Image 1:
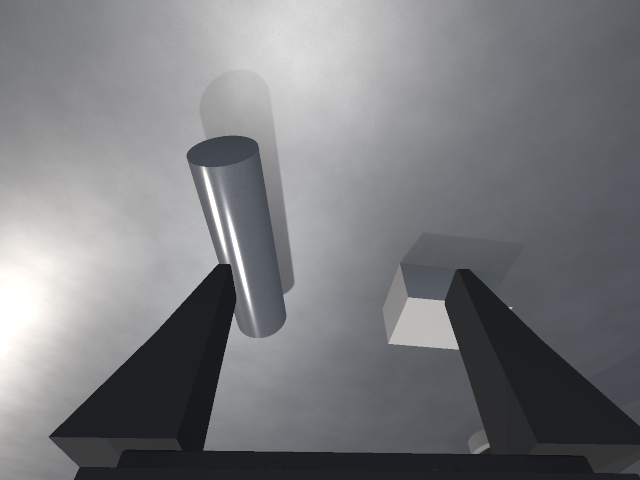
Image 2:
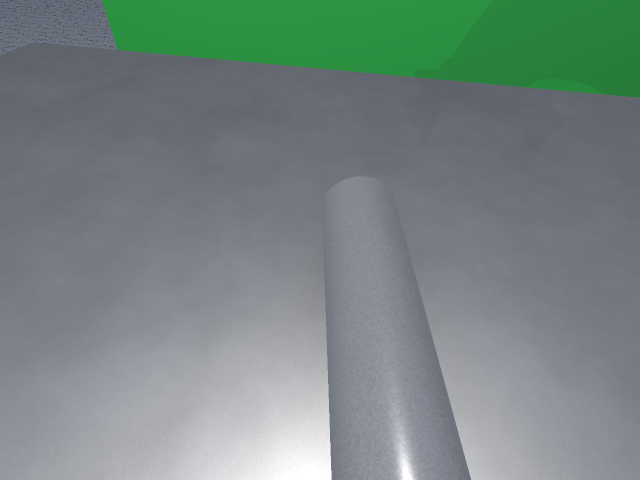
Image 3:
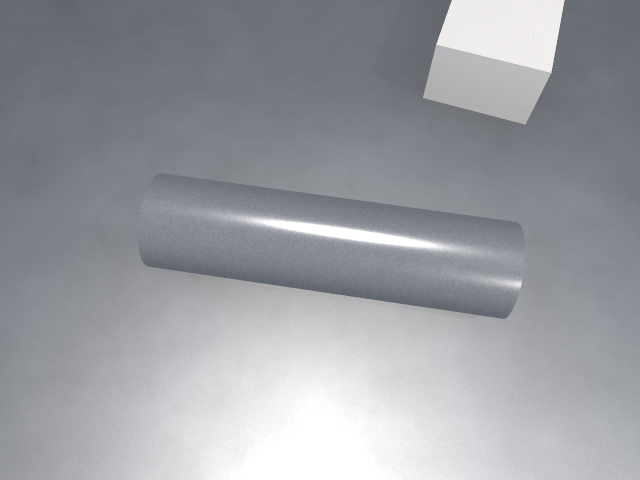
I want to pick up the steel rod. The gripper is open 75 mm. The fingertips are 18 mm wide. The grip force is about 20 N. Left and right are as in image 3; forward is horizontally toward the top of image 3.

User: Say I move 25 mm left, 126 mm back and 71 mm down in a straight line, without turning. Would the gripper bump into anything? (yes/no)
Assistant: no
